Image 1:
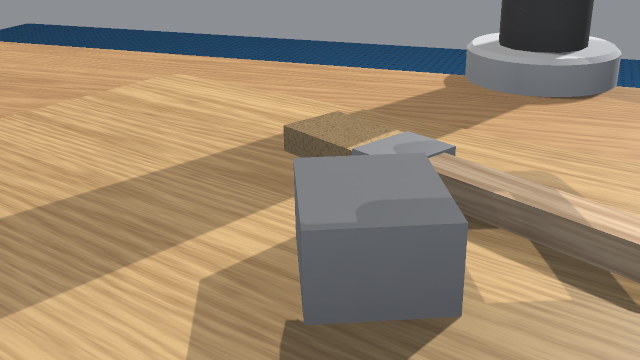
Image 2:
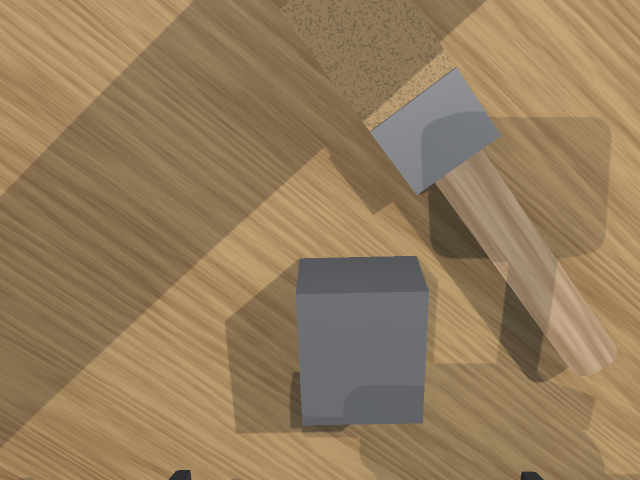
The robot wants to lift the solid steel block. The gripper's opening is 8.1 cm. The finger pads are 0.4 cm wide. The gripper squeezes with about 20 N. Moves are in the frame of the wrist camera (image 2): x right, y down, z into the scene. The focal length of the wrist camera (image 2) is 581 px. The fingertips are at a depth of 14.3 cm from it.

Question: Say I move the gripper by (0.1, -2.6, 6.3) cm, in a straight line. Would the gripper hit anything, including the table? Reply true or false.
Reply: false

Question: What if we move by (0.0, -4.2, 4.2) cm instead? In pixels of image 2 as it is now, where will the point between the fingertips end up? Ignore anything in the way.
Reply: (347, 289)
